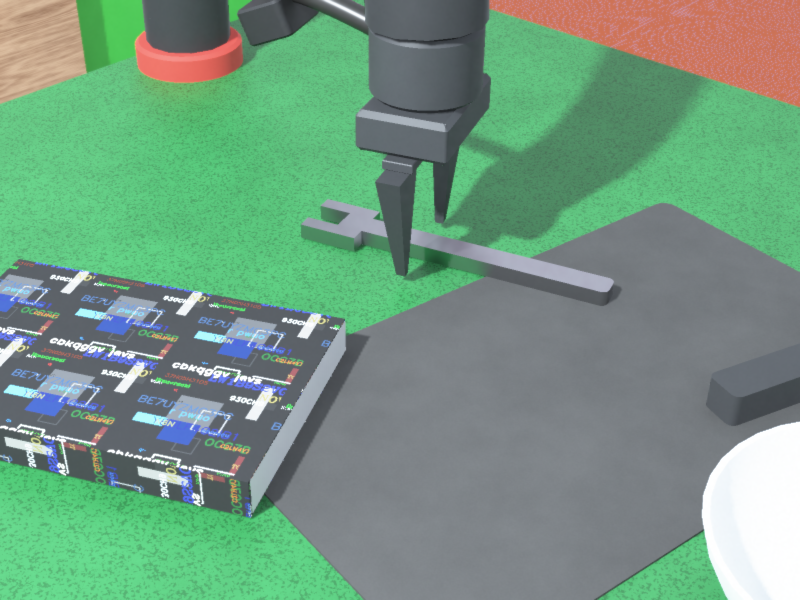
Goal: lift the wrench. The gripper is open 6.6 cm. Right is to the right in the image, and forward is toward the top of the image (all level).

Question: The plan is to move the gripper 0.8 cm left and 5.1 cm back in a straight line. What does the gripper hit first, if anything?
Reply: The wrench
